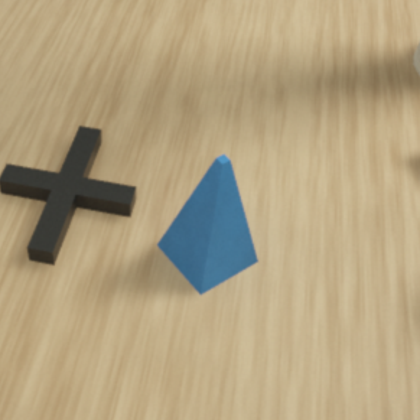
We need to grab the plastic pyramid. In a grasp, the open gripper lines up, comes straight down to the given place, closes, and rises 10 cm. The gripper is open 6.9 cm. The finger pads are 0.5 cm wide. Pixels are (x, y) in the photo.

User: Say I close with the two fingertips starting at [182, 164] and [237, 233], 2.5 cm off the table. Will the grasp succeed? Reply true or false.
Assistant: false
